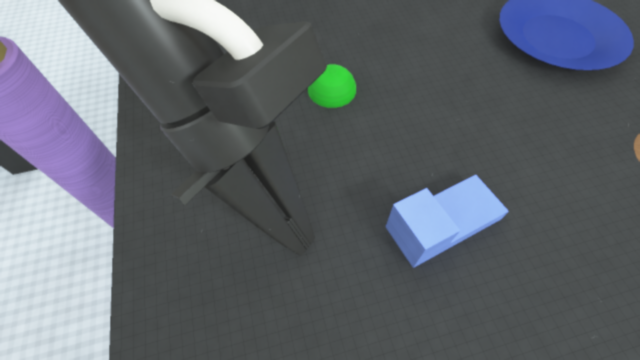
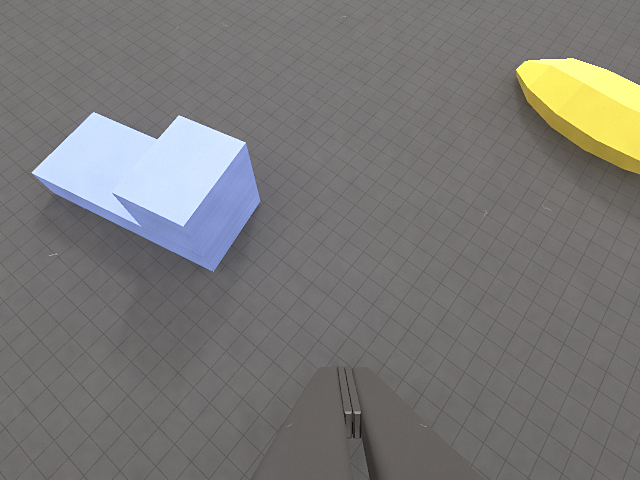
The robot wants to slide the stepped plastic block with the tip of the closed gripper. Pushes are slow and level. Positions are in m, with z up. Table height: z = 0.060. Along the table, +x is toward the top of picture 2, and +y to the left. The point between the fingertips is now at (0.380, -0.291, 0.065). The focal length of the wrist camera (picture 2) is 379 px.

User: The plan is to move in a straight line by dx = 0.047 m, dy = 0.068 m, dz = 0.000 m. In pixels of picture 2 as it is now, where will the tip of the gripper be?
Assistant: (181, 259)

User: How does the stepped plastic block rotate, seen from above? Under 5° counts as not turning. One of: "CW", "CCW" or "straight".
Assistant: straight

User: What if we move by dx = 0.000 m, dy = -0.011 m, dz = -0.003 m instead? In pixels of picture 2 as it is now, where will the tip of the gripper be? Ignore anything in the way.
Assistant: (371, 376)

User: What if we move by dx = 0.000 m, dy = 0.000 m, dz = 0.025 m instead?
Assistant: (349, 365)

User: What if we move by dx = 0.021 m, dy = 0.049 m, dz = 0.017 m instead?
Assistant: (207, 307)
